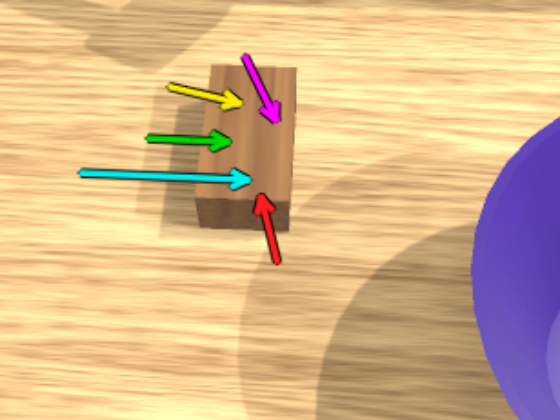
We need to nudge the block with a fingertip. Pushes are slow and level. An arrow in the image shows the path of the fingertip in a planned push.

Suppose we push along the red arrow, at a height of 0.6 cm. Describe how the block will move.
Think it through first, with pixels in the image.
The push goes from (277, 261) to (260, 197).
In the image, it goes mostly up.
The center of mass is at (249, 146). Projected to the push's height, it's at (249, 154).
The push's line passes through the center of mass.
Pushing up, through the center of mass, slides it with almost no turn.
Answer: It slides along with almost no turn.
